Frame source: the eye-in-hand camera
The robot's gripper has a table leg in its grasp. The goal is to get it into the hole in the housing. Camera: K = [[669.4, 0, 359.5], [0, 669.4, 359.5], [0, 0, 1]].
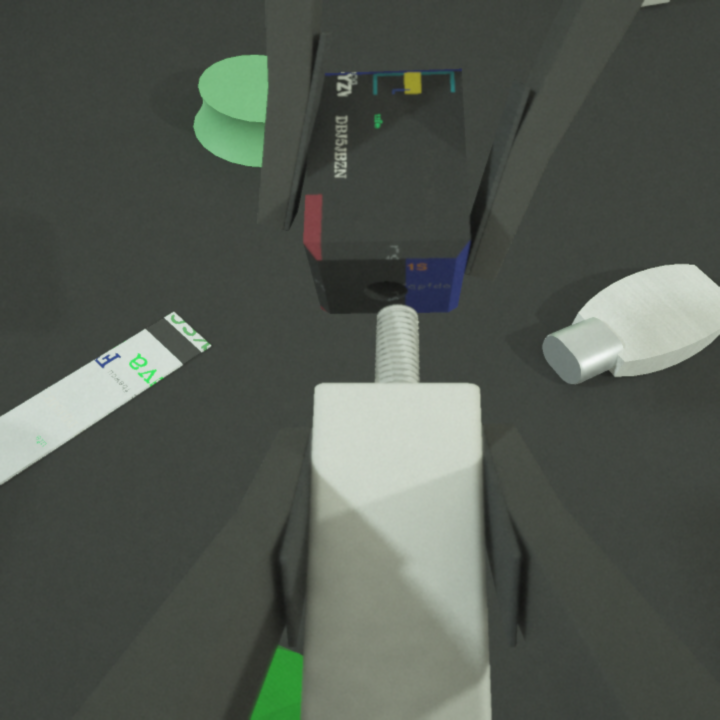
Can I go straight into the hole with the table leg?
Not yet. Tilt the table leg's rear end 15.0 deg to the far side, pivoting on its tip. Shift the table leg 2.1 mm left and 0.7 mm to the near side. Then guide it straight in.

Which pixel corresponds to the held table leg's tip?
[397, 317]

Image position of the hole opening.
[386, 291]

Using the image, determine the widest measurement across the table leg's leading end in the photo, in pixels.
40

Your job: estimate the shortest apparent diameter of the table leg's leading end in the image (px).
25

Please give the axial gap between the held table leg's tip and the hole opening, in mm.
5.2

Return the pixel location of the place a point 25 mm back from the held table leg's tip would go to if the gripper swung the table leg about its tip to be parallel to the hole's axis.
[398, 446]

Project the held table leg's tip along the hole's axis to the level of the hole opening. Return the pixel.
[397, 292]

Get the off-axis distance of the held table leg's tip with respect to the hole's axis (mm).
2.2
